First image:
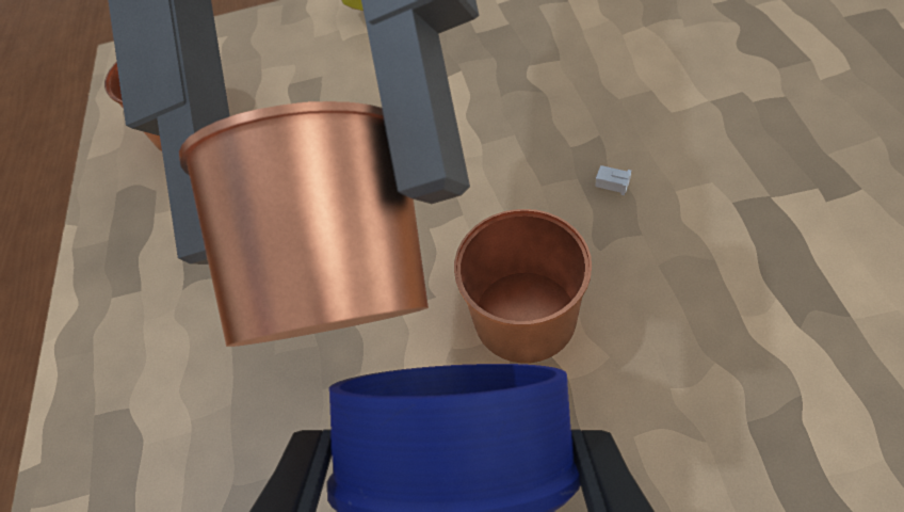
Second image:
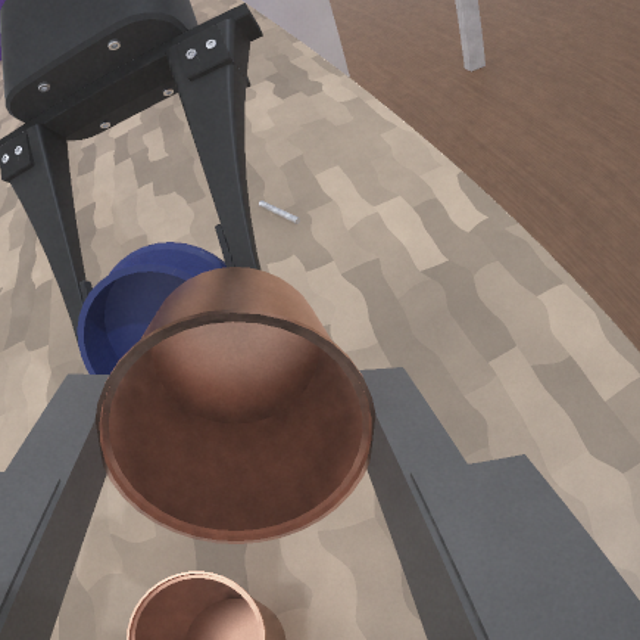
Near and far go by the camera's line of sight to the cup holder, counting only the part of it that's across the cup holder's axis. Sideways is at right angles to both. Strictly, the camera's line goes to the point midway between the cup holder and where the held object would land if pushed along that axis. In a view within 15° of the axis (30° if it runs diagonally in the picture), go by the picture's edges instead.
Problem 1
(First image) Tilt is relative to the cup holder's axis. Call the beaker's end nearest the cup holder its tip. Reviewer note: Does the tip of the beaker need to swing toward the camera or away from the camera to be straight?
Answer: The tip needs to swing 4° away from the camera.
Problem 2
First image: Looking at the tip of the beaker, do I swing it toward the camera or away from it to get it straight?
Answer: Away
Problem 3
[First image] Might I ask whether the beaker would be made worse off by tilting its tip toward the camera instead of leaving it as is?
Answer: Yes
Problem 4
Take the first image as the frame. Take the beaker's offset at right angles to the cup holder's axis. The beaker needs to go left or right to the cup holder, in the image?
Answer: Right
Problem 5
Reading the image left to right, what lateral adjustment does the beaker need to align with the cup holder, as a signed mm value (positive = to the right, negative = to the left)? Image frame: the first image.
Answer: +27.7 mm
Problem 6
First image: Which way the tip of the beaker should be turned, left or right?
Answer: It should be turned to the left.
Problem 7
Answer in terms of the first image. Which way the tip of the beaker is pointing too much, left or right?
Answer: It points too much to the right.
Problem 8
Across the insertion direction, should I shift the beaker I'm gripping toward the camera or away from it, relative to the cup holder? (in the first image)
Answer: I should shift it toward the camera.
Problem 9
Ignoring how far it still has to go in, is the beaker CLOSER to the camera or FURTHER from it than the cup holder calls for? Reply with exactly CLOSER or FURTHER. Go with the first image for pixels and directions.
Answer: FURTHER
